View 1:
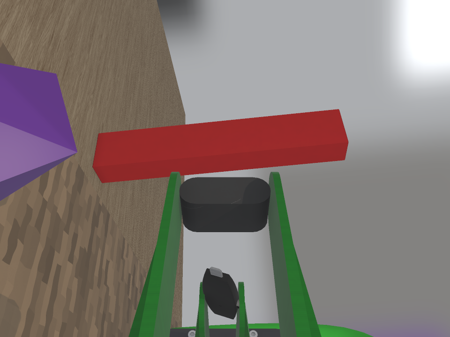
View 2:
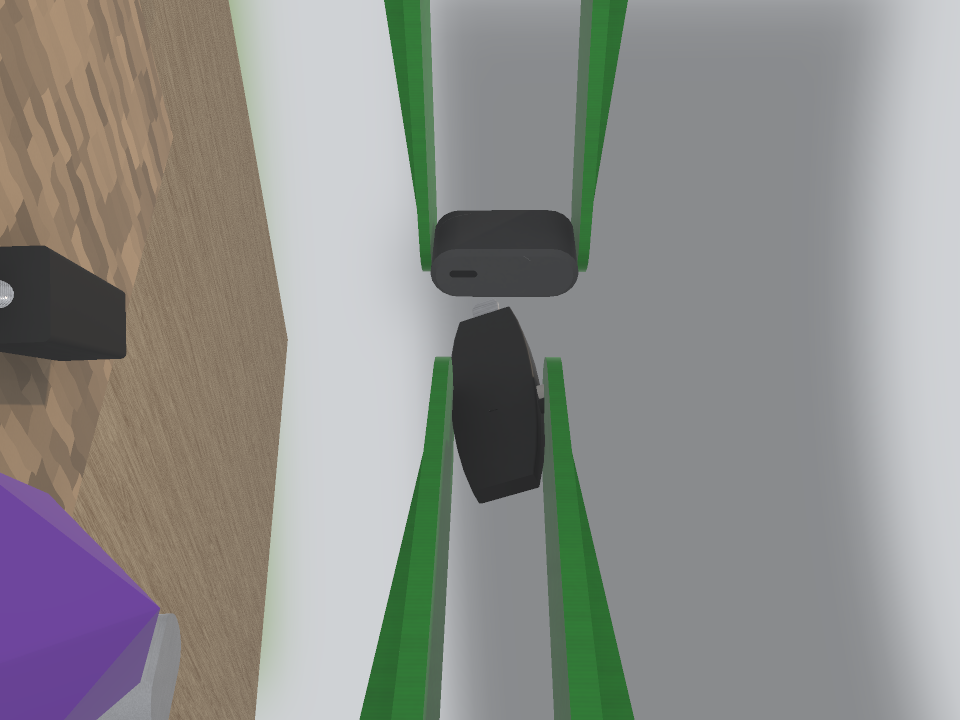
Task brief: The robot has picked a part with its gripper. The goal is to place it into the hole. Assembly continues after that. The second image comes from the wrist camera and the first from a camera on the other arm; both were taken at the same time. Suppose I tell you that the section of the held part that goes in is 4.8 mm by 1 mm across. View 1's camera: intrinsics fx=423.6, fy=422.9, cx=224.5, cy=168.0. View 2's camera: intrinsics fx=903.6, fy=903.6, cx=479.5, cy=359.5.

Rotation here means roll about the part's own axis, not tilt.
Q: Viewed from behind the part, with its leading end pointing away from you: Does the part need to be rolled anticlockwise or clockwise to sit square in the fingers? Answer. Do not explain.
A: Clockwise

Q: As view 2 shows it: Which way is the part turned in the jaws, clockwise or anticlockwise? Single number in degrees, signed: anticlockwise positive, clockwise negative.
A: +19
